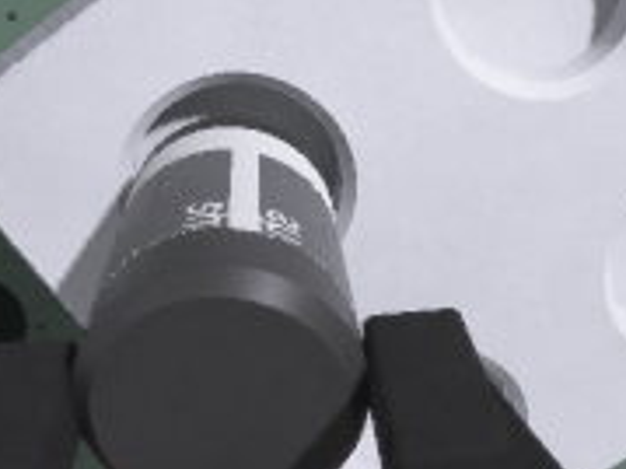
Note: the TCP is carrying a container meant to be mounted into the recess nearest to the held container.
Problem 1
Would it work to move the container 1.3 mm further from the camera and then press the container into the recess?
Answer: No. That move goes the wrong way. Move the container 1.3 mm nearer to the camera. Then push it straight in.
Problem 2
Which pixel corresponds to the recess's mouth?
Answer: (236, 190)
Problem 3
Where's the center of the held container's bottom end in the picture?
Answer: (230, 207)
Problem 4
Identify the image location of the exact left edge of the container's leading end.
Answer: (146, 203)
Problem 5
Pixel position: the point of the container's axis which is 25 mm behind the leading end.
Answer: (226, 285)
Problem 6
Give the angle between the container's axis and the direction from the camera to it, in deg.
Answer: 21.1
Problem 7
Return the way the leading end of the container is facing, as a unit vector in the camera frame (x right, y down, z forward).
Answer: [0.00, -0.37, 0.93]
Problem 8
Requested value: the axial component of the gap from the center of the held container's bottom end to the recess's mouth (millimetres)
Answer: 3.5
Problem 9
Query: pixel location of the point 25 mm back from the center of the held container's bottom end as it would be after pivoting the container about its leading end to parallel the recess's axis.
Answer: (226, 285)
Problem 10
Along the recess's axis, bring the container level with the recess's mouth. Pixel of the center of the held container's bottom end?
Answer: (231, 198)
